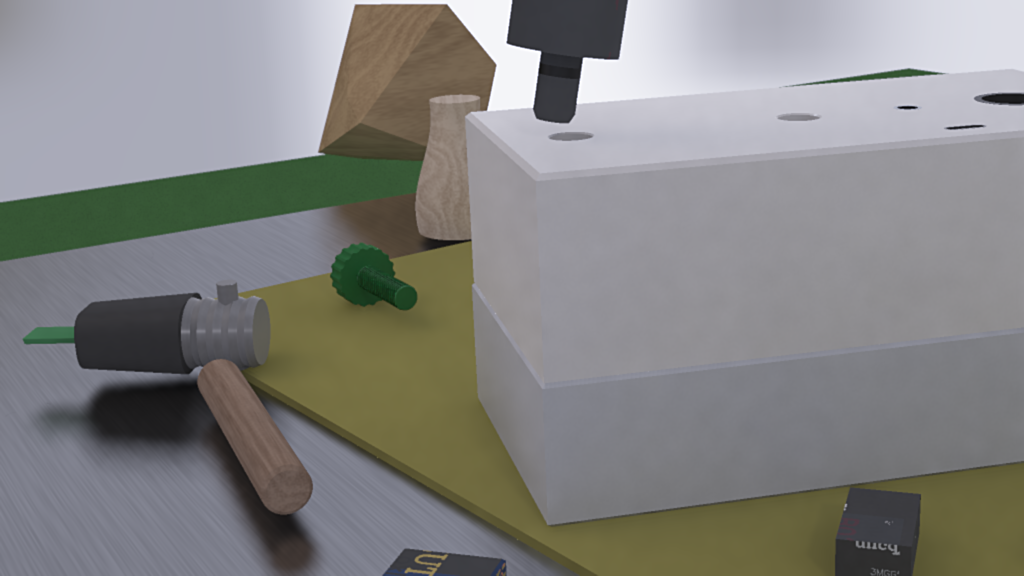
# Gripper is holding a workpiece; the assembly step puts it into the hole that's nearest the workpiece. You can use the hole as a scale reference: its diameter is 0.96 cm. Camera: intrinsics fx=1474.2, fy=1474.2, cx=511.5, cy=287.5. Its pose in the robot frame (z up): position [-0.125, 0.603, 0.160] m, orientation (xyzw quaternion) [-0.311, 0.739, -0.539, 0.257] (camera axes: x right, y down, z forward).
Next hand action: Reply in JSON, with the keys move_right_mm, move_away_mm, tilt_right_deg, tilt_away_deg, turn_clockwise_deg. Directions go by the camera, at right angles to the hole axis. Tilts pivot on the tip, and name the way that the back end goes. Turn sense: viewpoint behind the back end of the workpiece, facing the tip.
{"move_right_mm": 3.9, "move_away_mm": 2.0, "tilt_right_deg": -10, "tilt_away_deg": -4, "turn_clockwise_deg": 0}
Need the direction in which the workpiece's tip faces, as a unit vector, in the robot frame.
[0.08, 0.17, -0.98]
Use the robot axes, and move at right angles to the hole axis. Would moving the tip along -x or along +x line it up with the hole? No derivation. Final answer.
-x
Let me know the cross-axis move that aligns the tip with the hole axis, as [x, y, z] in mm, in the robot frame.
[-1.3, -4.2, 0.0]
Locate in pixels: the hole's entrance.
(571, 136)
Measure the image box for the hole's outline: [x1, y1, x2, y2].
[549, 132, 592, 140]
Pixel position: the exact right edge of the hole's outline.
(592, 135)
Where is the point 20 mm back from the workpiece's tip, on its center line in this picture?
(565, 28)
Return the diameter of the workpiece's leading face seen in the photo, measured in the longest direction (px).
34 px
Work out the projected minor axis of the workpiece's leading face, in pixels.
4 px
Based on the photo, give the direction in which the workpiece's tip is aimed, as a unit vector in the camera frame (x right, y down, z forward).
[-0.14, 0.96, 0.23]
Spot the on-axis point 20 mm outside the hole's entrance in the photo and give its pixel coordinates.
(567, 45)
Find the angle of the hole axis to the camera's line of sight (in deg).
79°
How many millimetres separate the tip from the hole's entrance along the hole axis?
4.0 mm
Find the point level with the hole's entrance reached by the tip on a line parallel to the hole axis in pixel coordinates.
(553, 138)
